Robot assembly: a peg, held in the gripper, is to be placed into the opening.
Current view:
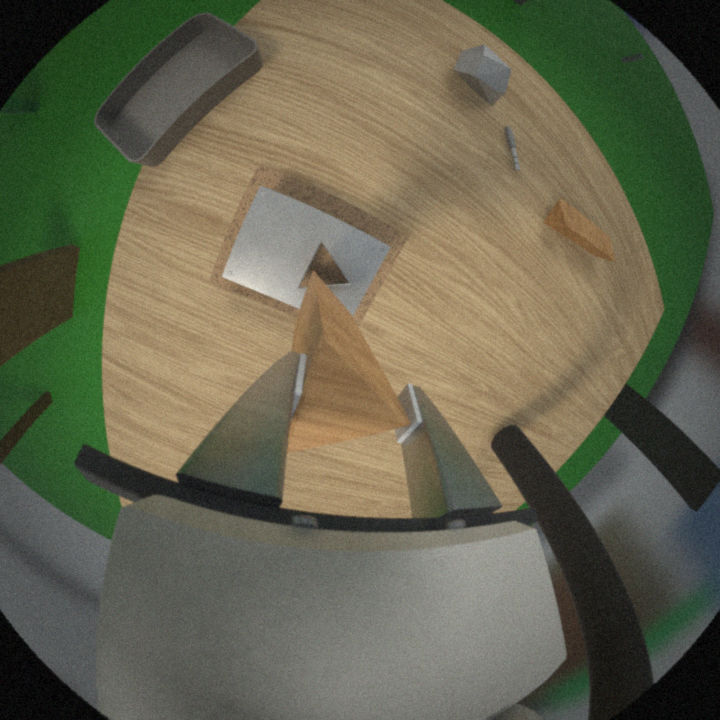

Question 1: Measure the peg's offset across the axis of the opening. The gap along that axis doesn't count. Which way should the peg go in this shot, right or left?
It should go right.

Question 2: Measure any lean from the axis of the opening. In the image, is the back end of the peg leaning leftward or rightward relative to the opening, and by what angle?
Rightward, 2°

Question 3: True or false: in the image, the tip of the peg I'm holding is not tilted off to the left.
False

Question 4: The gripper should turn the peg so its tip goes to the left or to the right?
So the tip goes to the right.

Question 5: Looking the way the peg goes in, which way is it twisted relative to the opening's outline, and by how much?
Counterclockwise, 6°

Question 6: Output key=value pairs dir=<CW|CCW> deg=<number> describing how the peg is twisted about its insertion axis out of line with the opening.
dir=CCW deg=6

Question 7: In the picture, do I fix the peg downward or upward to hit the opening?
Fix it upward in the picture.

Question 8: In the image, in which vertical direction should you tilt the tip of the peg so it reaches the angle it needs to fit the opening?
Up

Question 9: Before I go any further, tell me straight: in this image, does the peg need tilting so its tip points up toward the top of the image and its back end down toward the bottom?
Yes
